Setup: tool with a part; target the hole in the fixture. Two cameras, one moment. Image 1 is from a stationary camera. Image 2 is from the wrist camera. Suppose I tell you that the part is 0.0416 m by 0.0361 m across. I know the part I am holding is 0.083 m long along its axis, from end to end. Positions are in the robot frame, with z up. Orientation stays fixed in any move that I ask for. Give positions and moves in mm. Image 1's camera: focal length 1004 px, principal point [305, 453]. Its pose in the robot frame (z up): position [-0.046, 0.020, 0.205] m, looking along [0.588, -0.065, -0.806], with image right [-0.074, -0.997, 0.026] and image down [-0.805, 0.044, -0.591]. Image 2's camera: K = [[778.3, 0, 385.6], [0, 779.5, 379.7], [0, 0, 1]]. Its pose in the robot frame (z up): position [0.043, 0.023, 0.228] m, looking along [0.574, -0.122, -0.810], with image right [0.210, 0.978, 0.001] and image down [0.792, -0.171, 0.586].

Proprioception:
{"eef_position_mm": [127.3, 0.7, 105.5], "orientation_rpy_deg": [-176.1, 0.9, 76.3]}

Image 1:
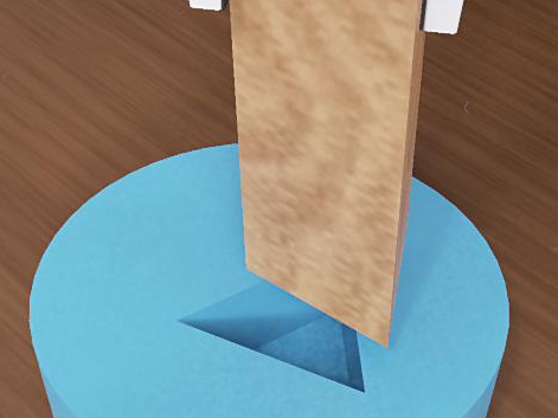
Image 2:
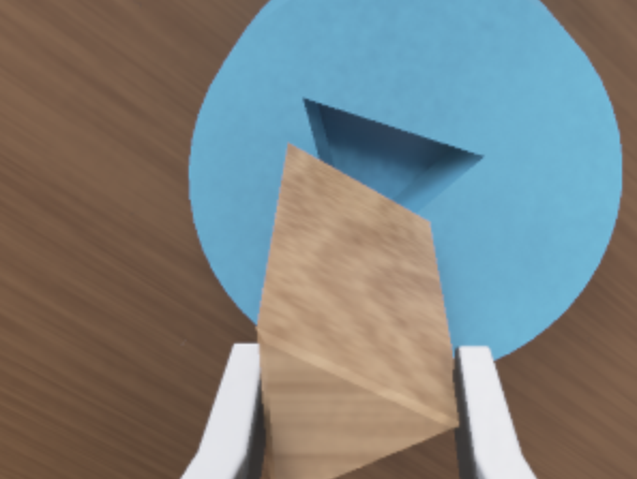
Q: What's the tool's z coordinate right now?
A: 105.5
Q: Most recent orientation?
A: [-176.1, 0.9, 76.3]
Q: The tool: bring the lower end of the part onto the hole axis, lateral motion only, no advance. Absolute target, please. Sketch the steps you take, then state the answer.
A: Now at [127.3, 0.7, 105.5]
Move by [-7.4, 12.6, 0.0]
x: 127.3 - 7.4 = 119.9
y: 0.7 + 12.6 = 13.3
z: 105.5 + 0.0 = 105.5
Final answer: [119.9, 13.3, 105.5]
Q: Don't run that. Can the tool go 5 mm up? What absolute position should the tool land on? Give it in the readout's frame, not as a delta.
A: [127.3, 0.7, 110.5]
